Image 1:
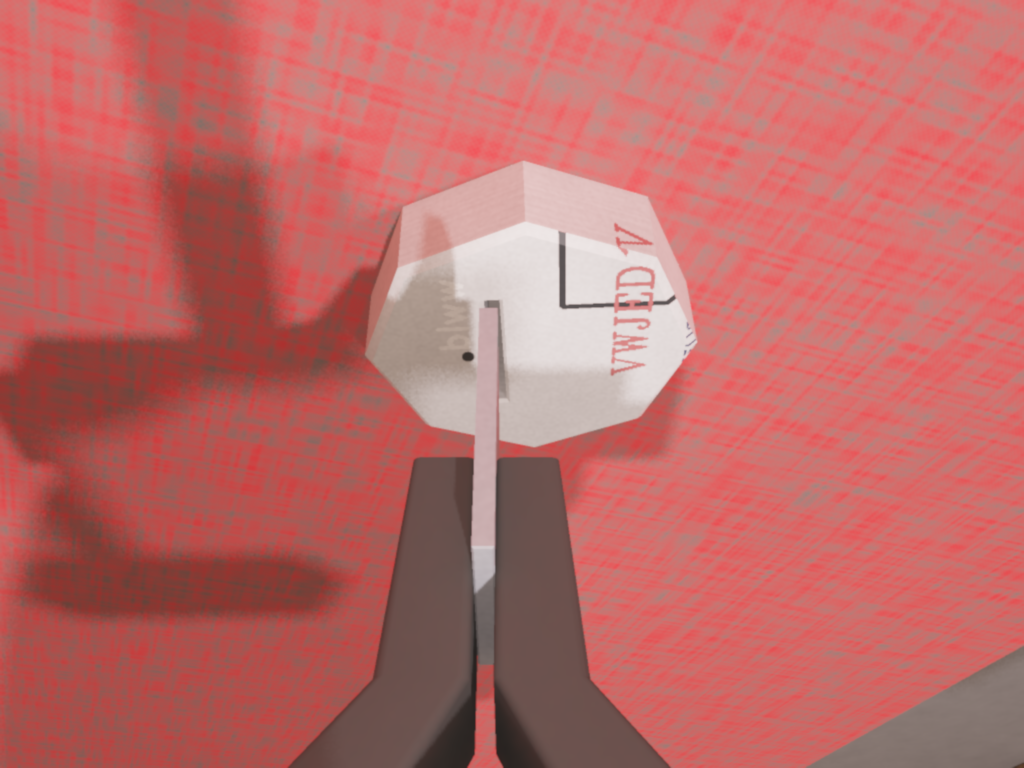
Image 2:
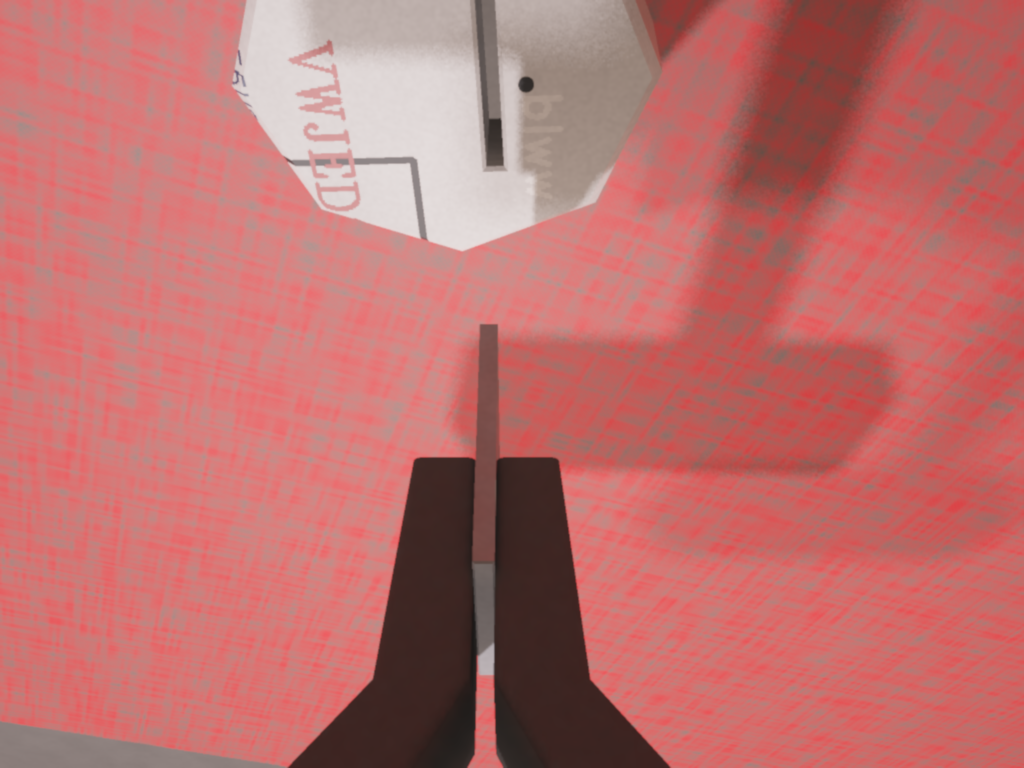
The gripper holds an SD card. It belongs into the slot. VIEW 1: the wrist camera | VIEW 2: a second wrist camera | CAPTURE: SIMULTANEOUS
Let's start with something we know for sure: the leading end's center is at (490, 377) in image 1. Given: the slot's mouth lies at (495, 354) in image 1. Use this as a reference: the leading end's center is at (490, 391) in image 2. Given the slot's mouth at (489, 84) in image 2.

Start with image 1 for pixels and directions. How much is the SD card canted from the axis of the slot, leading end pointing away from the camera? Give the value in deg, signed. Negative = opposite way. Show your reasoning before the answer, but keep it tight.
If it were straight, the SD card would be seen about 50° from end-on
It's seen about 48° from end-on
Its back end leans 50 - 48 = 2° closer to the camera, so its leading end points farther from the camera
Answer: +2
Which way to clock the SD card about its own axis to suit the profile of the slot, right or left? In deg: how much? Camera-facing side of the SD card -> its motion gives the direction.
Left, 2 degrees
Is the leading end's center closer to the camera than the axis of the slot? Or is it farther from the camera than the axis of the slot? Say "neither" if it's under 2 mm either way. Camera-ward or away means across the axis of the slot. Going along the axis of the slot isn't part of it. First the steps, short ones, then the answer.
Image 1: leading end at (490, 377), slot at (495, 354)
Image 2: leading end at (490, 391), slot at (489, 84)
Let g be the gap along the axis, d the offset away from image 1's camera, and s the offset to the right in image 1
s ≈ -0.8 mm
In image 1 it looks 2.8 mm out along the axis: 0.75 g + 0.66 d = 2.8
In image 2 it looks 36.6 mm out along the axis: 0.48 g - 0.88 d + 0.06 s = 36.6
Solving: g = 27.3 mm, d = -26.8 mm
Answer: Closer
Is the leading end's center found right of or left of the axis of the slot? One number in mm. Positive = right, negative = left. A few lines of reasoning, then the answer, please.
Leading end at (490, 377), slot at (495, 354)
Gap along the axis ≈ 27.2 mm
Pushed straight in, it lands at (489, 229)
Its miss has a component of 5.4 px left
Scale that way ≈ 6.59 px/mm
Offset = 5.4 / 6.59 = 0.8 mm
Answer: -0.8
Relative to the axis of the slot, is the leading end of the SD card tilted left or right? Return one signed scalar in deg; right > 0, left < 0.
+1
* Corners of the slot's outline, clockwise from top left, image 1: (483, 302), (499, 302), (506, 400), (492, 401)
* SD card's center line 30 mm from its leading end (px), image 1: (485, 594)
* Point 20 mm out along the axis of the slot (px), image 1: (496, 455)
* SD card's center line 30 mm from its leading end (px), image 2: (486, 606)
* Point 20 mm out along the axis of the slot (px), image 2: (484, 175)
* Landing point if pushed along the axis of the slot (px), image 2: (496, 255)
